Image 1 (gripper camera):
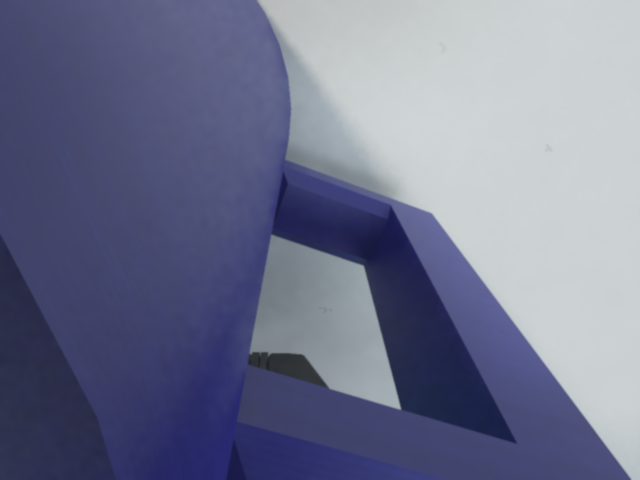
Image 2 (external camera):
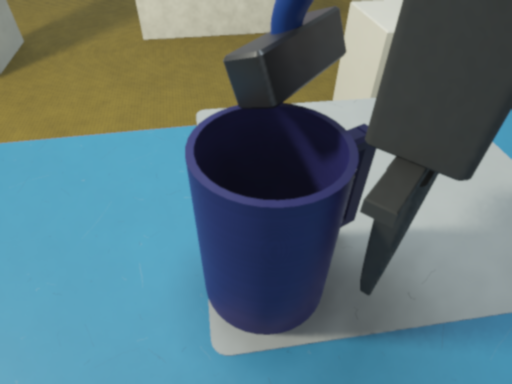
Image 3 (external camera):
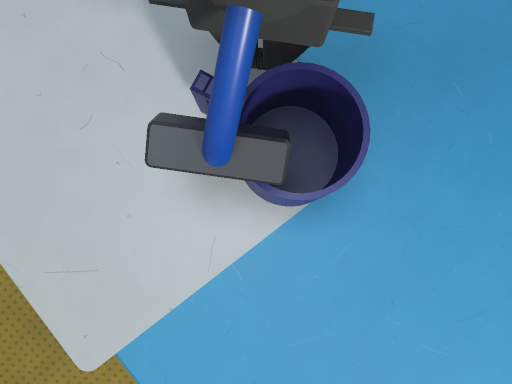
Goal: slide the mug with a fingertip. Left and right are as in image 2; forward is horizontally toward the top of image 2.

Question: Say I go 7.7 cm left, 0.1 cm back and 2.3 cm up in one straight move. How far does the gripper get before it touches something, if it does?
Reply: About 1.8 cm
